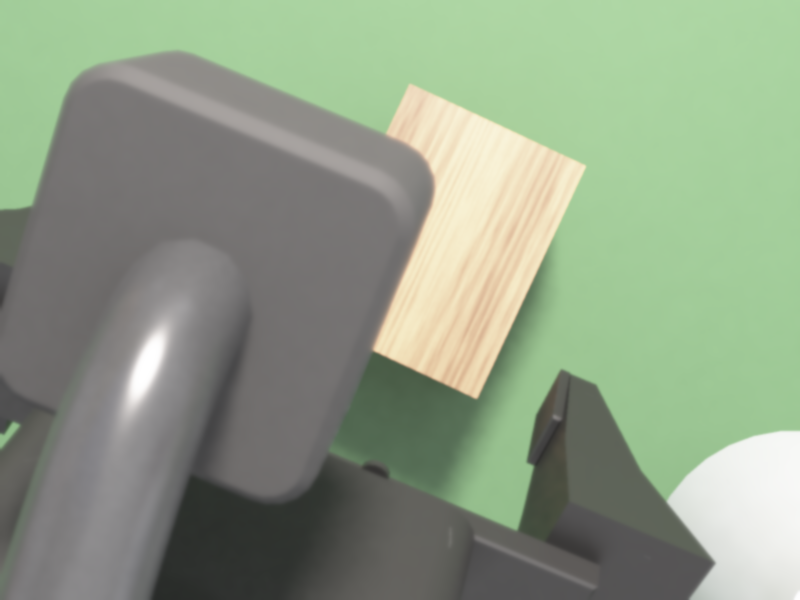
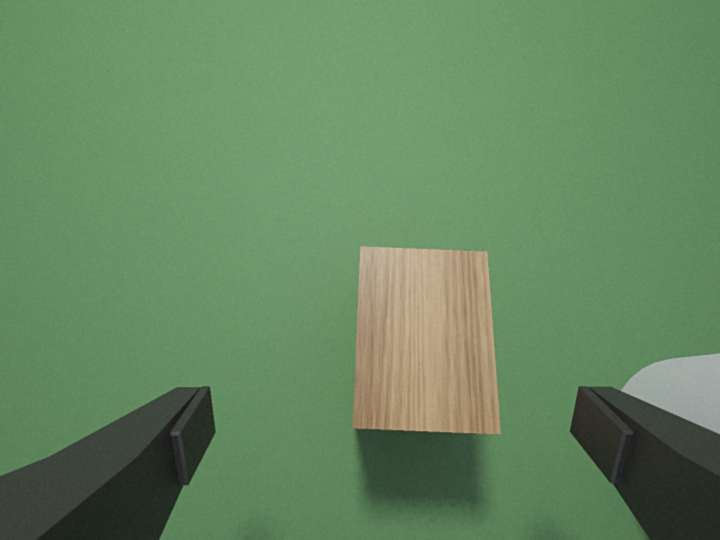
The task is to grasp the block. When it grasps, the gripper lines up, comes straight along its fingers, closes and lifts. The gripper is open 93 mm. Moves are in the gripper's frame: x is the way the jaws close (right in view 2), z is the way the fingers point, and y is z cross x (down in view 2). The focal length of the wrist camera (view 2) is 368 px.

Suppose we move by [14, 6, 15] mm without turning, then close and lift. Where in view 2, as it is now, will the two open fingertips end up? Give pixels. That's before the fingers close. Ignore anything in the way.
[280, 393] and [586, 392]

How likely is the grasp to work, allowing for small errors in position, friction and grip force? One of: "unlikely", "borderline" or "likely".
unlikely

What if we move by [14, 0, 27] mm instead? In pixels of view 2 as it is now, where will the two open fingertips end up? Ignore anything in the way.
[287, 355] and [568, 355]

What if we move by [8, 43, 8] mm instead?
[263, 508] and [560, 507]
